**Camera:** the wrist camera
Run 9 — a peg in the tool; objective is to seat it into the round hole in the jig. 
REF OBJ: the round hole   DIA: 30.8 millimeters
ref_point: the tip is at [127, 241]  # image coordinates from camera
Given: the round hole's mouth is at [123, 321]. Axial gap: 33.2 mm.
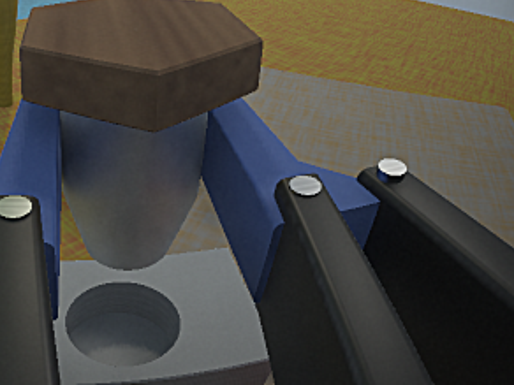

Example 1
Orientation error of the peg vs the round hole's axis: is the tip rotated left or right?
Right

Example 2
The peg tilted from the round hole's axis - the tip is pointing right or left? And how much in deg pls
2 degrees right

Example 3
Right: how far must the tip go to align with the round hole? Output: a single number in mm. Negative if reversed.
1.6

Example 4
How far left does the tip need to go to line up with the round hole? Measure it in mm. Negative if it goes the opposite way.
-1.6

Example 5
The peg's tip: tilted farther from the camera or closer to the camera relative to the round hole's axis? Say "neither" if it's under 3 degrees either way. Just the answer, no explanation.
neither

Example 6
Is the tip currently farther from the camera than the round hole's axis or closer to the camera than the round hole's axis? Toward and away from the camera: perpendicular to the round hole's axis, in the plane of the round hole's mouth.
Closer

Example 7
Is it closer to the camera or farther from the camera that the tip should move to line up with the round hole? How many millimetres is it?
1.3 mm farther
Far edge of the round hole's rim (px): [128, 282]
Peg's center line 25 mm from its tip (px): [132, 152]
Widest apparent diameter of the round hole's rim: 115 px
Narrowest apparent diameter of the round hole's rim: 84 px
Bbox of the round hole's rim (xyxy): [65, 281, 180, 366]
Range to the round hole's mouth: 14.0 cm
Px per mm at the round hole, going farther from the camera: 2.8
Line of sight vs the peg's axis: 47 degrees
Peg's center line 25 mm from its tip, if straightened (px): [136, 152]
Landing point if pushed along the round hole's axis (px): [116, 324]
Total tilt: 2 degrees
